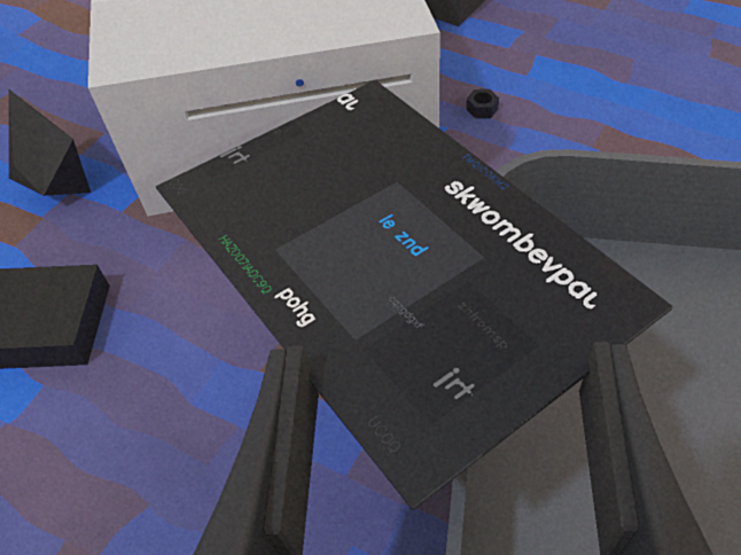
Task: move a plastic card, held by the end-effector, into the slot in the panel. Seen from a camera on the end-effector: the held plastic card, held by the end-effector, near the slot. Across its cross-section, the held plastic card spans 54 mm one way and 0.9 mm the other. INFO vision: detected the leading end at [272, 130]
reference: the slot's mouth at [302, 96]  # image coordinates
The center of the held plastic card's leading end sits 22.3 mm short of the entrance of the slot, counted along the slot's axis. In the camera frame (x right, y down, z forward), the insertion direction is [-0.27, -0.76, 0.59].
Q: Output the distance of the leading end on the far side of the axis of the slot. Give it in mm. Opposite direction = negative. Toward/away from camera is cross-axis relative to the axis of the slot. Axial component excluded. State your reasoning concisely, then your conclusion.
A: Leading end at [272, 130], slot at [302, 96]
Gap along the axis ≈ 22.3 mm
Pushed straight in, it lands at [259, 69]
Its miss has a component of 34.0 px to the near side
Scale that way ≈ 3.53 px/mm
Offset = 34.0 / 3.53 = 9.6 mm
=> -9.6
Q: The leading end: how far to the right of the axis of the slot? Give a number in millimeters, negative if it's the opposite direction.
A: -8.3
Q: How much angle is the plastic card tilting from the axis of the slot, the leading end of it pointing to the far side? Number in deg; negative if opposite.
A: +3
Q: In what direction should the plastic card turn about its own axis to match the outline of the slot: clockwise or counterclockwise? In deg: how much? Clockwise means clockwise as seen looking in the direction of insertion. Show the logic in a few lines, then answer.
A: Across its leading end, its midline runs from [161, 184] to [370, 83]
Matched to the slot, that would run from [160, 181] to [370, 85]
So it's rolled about 2° counterclockwise
=> Clockwise, 2°
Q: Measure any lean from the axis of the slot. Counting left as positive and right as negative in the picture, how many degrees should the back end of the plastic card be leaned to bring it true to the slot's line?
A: 23°
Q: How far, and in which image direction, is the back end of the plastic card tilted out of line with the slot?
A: 23° to the right
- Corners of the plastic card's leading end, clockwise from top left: [161, 182], [369, 81], [370, 84], [162, 185]
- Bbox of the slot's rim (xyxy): [189, 75, 408, 117]
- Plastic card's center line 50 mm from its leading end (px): [412, 263]
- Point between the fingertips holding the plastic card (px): [448, 367]
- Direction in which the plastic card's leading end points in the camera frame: [-0.62, -0.58, 0.53]
